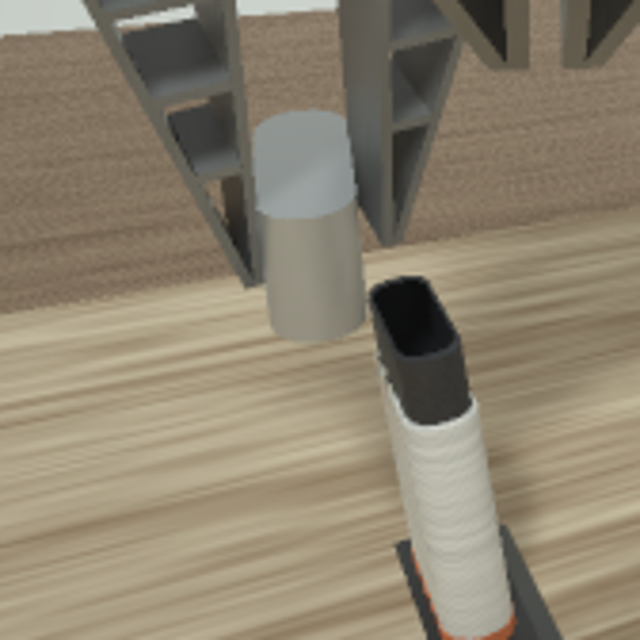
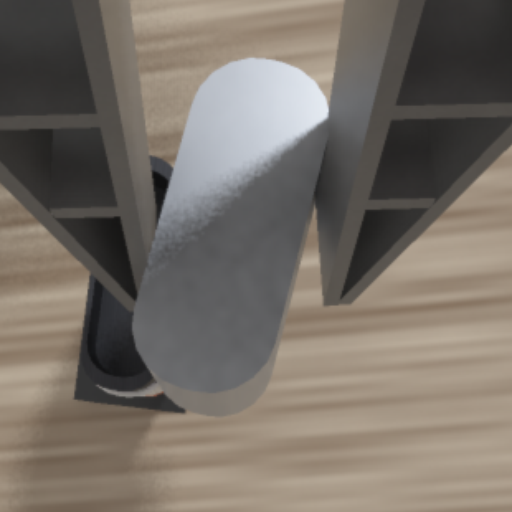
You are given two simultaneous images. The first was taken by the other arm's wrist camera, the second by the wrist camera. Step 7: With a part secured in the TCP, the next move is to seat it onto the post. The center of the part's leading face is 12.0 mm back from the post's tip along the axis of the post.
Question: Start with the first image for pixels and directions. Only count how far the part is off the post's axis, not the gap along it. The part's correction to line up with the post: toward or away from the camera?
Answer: Away

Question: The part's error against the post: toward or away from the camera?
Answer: Toward

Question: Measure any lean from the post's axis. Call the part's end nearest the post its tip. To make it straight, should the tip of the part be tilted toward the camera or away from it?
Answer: The tip should be tilted 7° toward the camera.

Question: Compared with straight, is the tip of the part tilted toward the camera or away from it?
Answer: The tip is tilted 7° away from the camera.

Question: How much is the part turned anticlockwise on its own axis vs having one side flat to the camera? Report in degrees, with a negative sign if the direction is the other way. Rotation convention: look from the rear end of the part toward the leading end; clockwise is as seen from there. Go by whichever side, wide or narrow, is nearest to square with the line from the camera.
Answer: -1

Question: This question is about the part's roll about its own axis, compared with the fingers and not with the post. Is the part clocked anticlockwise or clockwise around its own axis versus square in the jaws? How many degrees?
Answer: 16° clockwise

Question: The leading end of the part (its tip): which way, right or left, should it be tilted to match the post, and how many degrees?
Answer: Right, 5°

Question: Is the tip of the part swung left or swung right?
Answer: It's swung left.

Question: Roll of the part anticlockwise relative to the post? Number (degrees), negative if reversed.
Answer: -7

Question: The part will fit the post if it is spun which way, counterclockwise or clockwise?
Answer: counterclockwise
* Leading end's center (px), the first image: (316, 278)
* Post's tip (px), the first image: (412, 316)
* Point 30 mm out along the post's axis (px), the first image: (384, 165)
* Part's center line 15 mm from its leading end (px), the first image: (308, 205)
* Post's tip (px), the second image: (131, 272)
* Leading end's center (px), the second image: (236, 274)
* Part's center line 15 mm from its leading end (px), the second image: (234, 242)
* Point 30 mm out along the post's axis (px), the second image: (112, 241)
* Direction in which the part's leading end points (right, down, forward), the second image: [0.02, 0.17, 0.99]
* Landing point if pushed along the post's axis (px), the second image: (233, 283)
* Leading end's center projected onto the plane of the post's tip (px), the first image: (329, 338)

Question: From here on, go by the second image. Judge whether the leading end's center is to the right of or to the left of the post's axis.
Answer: Right

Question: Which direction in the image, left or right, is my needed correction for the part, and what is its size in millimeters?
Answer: Left, 15.6 mm
